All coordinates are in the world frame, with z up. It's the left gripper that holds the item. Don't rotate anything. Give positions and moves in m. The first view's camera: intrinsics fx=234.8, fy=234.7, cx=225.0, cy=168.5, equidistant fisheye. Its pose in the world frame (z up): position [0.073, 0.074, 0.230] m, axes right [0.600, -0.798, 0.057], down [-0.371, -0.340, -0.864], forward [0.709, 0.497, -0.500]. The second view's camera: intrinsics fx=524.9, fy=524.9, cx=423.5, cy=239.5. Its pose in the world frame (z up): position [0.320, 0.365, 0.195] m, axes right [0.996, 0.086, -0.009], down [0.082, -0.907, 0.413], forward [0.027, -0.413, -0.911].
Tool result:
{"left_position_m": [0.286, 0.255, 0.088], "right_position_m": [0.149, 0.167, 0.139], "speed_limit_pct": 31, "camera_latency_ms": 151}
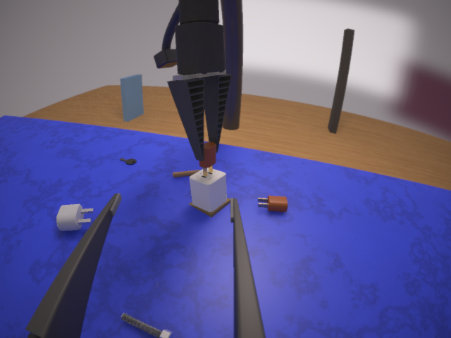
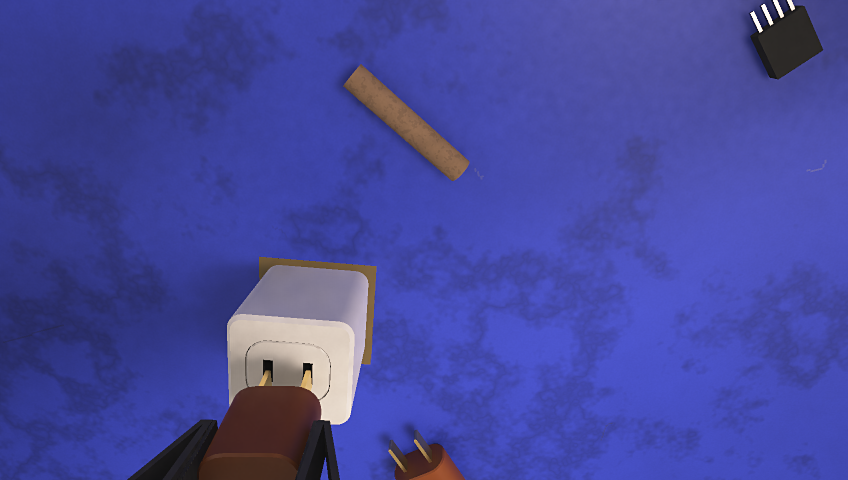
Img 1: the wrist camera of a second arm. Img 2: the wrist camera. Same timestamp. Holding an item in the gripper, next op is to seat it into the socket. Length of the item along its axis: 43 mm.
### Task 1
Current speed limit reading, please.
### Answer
31%
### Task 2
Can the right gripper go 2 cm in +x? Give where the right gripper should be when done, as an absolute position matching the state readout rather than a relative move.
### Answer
[0.169, 0.167, 0.139]
